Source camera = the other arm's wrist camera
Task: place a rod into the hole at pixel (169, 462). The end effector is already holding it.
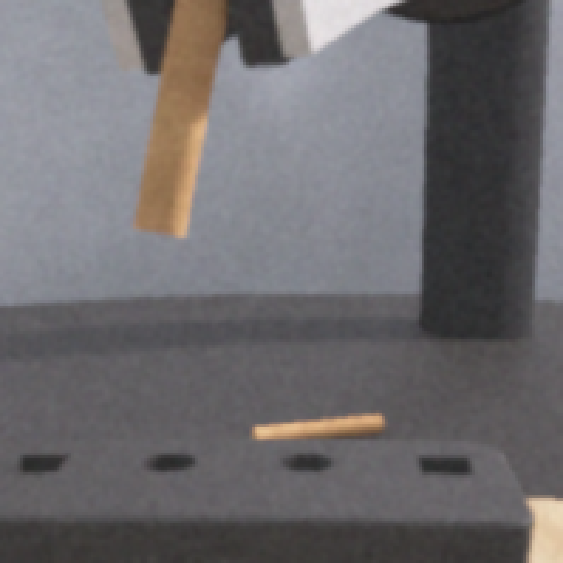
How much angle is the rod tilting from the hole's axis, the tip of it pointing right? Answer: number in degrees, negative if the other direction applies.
-11.9

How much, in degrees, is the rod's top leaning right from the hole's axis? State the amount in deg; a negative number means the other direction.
11.9

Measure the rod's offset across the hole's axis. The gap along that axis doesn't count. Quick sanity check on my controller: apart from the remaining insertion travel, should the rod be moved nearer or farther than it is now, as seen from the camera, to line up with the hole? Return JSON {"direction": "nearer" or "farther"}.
{"direction": "nearer"}

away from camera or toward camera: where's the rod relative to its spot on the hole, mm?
away from camera, 12 mm
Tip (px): [158, 232]
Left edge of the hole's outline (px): [141, 464]
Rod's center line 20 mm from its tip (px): [183, 100]
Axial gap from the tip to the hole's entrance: 32 mm
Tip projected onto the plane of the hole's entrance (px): [168, 436]
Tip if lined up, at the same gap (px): [158, 239]
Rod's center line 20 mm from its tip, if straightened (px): [154, 98]
